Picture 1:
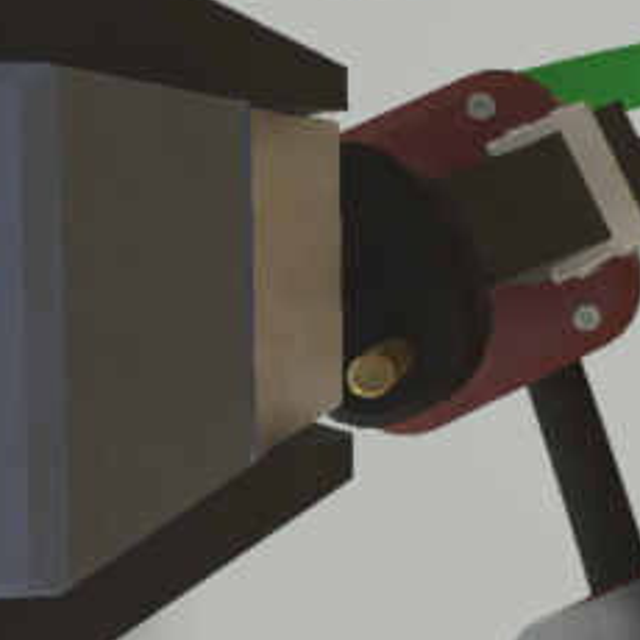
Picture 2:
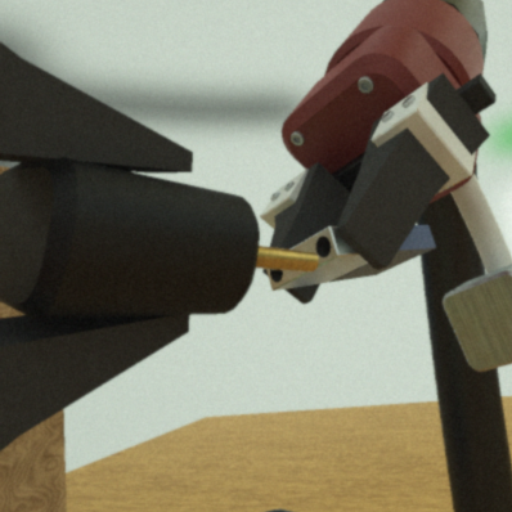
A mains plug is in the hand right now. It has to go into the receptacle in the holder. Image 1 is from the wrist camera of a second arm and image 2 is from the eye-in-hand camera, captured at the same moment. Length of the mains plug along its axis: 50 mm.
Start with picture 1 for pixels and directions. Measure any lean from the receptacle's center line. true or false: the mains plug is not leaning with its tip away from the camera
true
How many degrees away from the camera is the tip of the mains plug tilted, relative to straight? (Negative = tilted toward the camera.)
-8.3°
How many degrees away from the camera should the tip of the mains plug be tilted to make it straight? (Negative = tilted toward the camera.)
8.3°
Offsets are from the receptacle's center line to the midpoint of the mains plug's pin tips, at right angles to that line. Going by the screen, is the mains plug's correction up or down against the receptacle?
The correction is up on the screen.
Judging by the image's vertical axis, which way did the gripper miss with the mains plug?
Down
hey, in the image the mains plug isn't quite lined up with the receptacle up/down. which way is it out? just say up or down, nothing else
down
